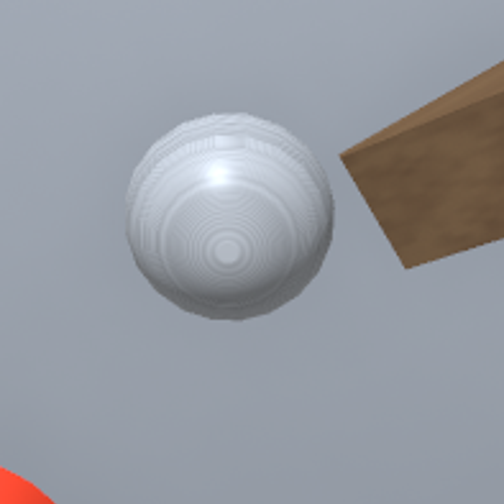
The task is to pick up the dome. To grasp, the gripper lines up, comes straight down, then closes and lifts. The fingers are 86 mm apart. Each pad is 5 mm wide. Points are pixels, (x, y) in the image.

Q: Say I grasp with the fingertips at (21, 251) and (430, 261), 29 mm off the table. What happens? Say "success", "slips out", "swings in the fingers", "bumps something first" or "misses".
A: misses
